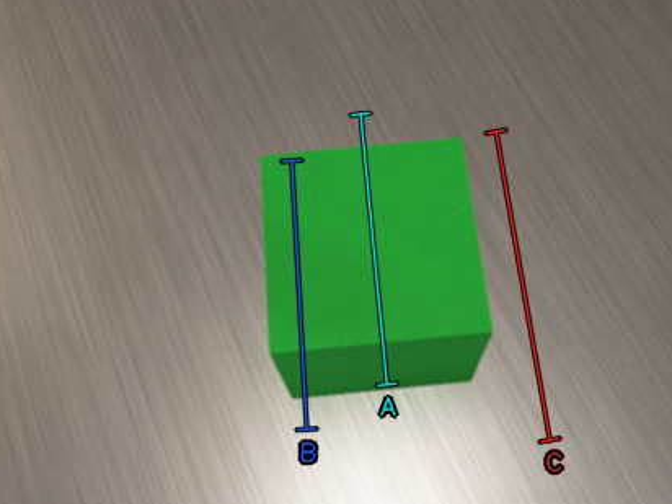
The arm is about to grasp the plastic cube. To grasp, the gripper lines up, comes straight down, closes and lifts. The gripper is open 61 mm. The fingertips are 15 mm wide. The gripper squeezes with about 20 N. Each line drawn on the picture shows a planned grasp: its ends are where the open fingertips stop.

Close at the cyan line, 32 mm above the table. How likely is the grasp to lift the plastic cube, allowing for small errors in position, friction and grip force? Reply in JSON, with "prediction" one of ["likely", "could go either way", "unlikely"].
{"prediction": "likely"}
